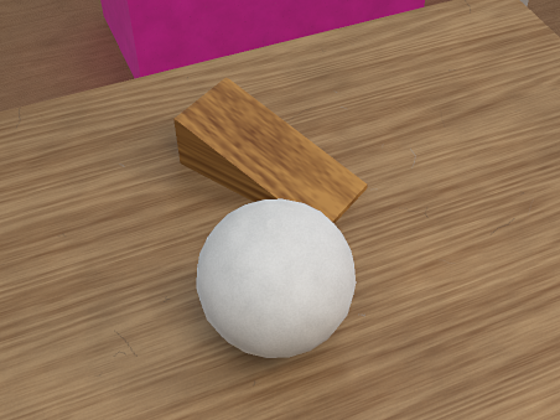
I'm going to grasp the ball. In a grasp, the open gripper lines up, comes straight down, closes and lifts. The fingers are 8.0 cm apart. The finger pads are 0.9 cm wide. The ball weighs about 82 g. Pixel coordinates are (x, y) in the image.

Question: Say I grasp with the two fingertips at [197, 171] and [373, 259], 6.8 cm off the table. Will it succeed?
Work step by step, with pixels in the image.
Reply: Way in: clear.
Between the pads: nothing. They close 0.4 cm short of it.
Answer: No
